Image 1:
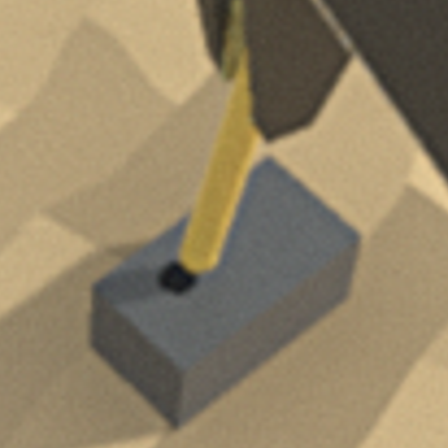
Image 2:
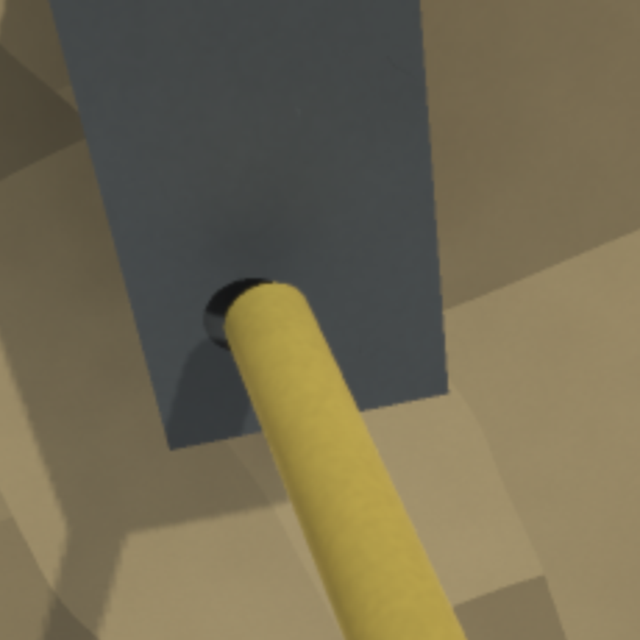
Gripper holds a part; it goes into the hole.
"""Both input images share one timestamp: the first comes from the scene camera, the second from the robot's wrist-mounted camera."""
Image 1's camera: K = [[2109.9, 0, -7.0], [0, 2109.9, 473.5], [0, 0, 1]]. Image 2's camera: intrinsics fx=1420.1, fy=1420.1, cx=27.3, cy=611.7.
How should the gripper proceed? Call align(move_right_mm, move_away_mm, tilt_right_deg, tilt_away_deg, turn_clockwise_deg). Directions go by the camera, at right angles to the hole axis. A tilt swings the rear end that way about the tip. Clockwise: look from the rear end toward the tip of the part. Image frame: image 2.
align(-1.3, 3.4, -8, 0, 0)
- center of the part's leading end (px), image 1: (198, 254)
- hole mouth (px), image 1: (177, 277)
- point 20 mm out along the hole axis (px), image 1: (184, 213)
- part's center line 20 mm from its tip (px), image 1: (217, 198)
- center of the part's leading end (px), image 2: (266, 320)
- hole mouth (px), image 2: (248, 316)
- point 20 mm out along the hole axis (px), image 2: (276, 481)
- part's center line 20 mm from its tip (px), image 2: (337, 485)
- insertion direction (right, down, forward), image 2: [0.00, -0.74, 0.67]
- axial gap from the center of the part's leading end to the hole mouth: 5.5 mm
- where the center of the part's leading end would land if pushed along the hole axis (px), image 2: (259, 278)
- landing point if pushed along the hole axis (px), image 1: (196, 272)
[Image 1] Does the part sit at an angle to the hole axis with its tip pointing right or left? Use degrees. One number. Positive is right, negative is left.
-5.9
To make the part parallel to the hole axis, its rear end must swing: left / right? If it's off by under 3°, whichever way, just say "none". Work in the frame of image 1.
left
